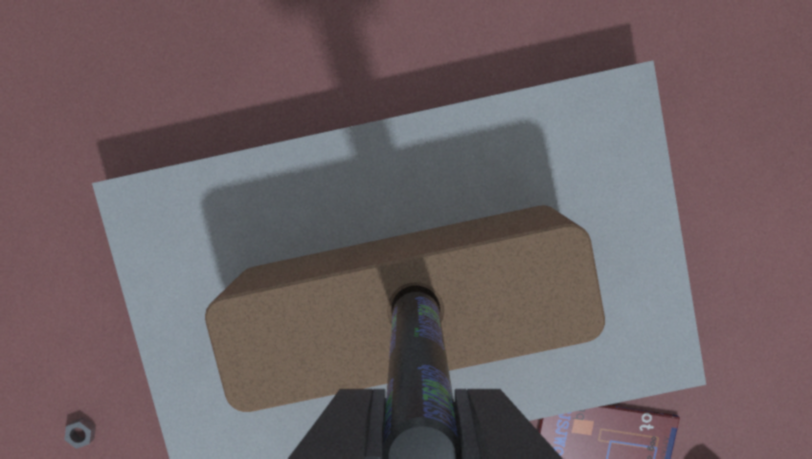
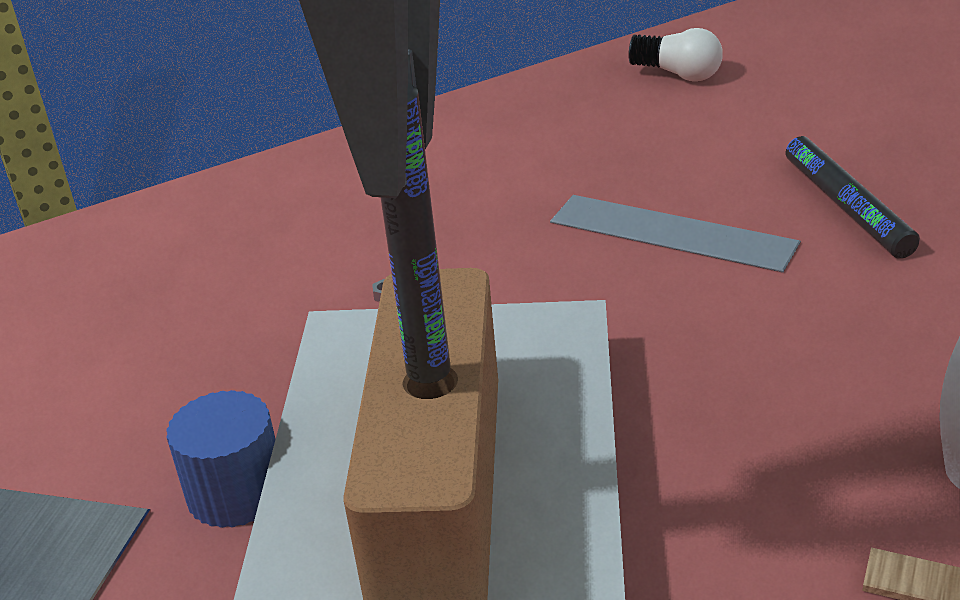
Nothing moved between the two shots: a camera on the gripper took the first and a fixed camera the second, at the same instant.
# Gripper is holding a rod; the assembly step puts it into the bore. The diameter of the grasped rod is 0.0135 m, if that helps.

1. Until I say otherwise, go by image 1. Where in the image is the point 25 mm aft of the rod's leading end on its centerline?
[417, 339]

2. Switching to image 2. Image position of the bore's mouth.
[430, 381]

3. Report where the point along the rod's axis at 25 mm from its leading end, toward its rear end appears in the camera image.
[419, 304]

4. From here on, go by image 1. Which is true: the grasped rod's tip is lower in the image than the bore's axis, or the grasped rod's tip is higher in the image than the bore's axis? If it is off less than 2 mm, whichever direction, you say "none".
none

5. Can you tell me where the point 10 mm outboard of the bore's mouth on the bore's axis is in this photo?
[416, 319]

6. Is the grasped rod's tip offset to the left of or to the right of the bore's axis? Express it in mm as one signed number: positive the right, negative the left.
0

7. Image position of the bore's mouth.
[415, 310]

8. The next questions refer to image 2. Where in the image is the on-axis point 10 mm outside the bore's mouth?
[426, 355]

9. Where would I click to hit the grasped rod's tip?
[428, 371]

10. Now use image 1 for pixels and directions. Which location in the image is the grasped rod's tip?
[416, 314]

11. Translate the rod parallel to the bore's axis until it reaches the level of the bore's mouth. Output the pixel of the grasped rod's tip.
[415, 310]

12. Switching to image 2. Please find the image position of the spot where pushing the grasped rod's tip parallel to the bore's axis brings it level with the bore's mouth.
[429, 381]

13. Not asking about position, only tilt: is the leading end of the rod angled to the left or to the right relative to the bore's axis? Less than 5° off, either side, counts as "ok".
ok
